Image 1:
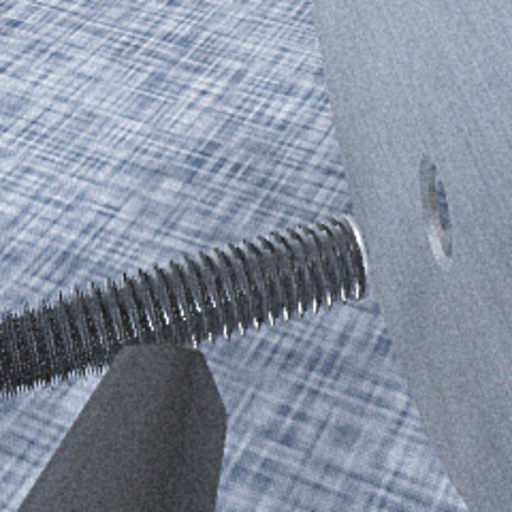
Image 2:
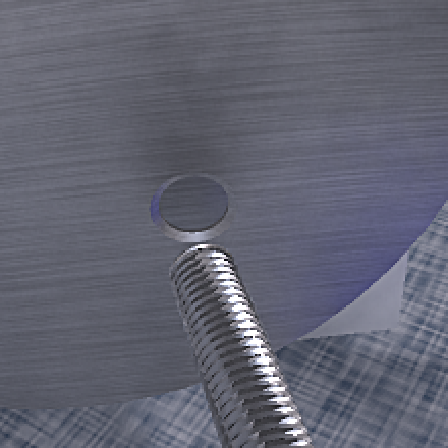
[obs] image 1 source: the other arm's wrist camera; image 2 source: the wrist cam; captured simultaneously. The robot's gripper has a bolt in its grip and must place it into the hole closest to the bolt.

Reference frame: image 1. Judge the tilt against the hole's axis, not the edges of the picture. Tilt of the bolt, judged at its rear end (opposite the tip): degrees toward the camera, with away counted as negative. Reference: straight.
8.2°

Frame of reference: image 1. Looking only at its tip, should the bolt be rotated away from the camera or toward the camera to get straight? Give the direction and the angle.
Toward the camera, 8.2°

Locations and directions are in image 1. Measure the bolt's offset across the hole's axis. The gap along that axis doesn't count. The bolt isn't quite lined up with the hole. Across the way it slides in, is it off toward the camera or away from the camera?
away

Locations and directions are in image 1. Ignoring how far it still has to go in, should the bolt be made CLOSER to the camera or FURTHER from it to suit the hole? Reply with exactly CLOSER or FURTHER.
CLOSER
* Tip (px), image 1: (357, 255)

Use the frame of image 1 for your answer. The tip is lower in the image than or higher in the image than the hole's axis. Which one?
Lower

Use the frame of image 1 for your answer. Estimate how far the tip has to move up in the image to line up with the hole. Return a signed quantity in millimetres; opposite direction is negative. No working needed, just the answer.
3.6
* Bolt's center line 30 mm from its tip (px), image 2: (248, 396)
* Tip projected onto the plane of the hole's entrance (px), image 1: (434, 240)
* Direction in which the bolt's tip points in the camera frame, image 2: [-0.24, -0.60, 0.76]
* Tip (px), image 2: (201, 269)
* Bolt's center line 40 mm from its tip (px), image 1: (46, 343)
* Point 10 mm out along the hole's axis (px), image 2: (197, 244)
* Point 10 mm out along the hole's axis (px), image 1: (362, 225)
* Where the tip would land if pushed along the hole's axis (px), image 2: (197, 230)
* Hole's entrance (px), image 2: (194, 208)
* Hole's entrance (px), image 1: (435, 212)

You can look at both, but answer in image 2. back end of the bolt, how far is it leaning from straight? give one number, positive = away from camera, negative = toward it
-2.9°

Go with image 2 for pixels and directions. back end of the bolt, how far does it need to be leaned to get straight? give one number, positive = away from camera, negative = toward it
+2.9°
